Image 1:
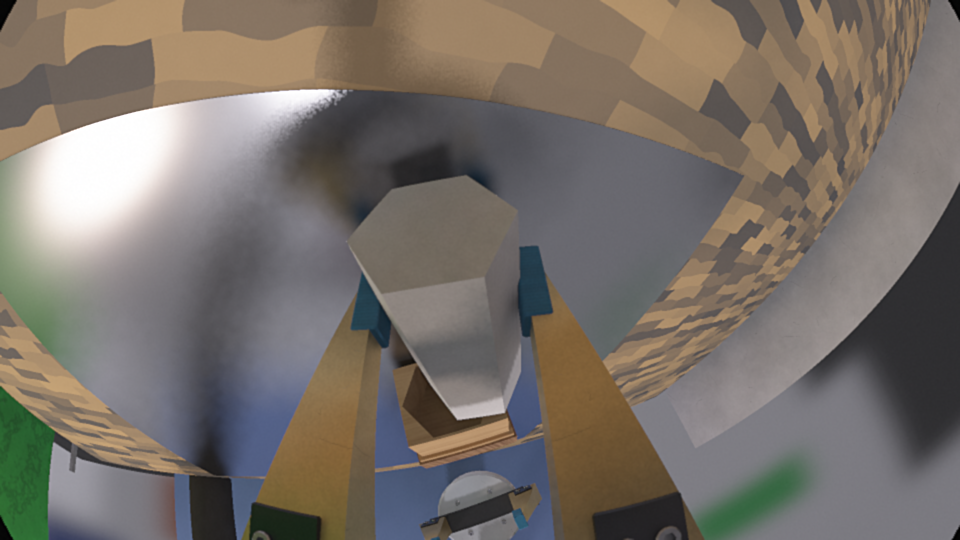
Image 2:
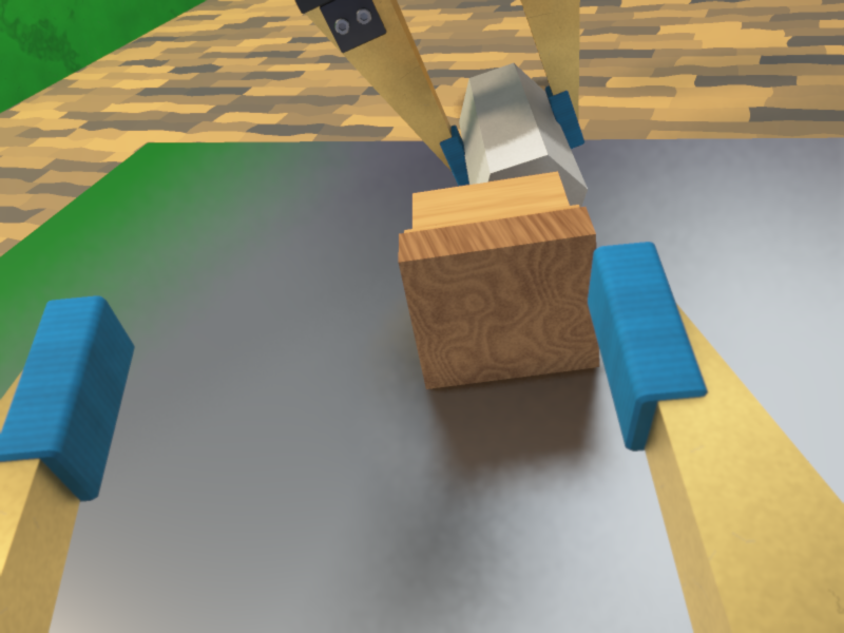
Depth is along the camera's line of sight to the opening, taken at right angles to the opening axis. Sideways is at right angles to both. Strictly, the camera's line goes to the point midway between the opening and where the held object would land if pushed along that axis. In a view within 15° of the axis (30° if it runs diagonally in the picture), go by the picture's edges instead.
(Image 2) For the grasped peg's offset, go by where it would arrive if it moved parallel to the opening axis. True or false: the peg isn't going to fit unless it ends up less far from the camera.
False
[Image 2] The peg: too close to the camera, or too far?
Too close
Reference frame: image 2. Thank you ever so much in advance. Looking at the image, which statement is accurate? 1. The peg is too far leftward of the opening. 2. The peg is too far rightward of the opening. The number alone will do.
2
